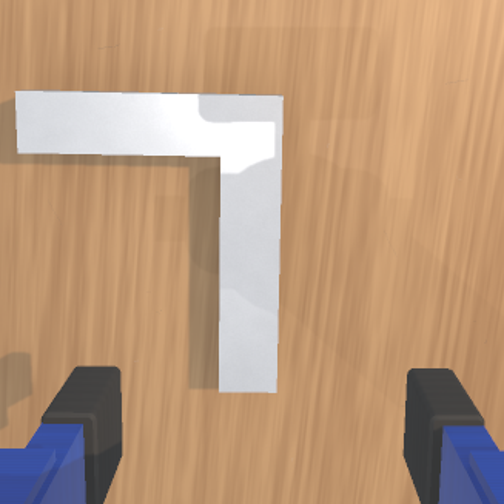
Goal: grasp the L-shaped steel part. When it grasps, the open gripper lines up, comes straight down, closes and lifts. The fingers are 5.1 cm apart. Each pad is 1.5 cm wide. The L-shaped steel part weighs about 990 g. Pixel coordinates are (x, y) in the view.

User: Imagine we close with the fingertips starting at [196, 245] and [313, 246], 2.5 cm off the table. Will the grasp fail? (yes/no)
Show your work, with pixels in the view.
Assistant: Way in: clear.
Between the pads: nothing. They close 0.3 cm short of it.
Answer: yes
